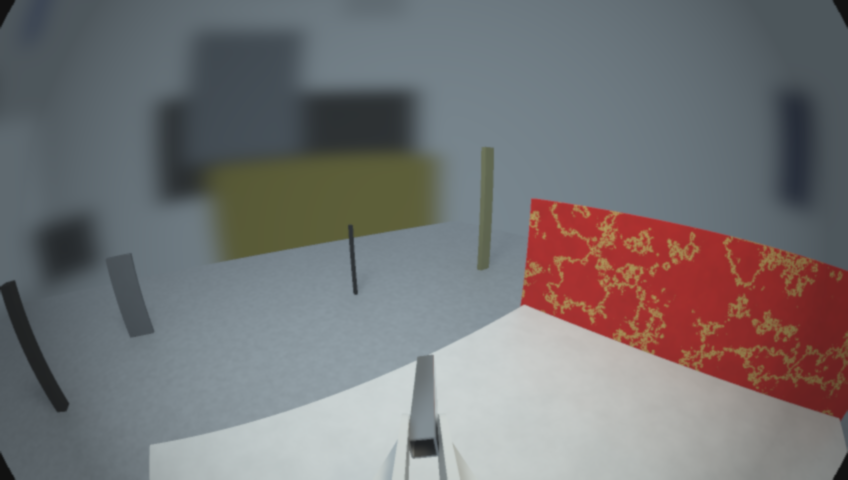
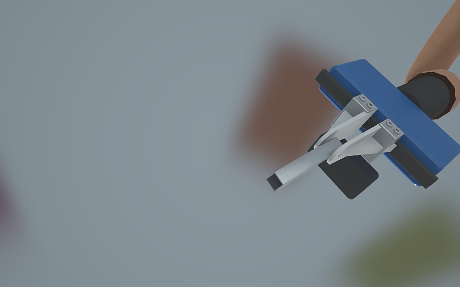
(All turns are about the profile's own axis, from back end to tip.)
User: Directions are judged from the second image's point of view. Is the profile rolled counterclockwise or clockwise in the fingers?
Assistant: clockwise

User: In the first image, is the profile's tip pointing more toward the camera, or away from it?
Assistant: away

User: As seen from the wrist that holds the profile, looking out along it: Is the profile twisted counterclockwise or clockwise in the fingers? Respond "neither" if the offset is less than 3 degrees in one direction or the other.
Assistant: counterclockwise
